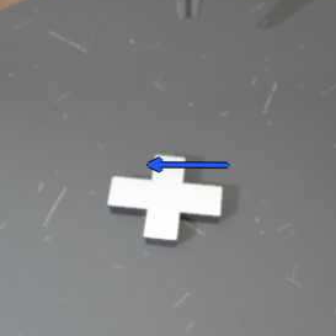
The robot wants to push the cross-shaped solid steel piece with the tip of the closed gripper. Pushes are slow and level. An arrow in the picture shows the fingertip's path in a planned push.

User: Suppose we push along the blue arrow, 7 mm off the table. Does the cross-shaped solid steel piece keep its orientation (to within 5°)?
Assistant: No
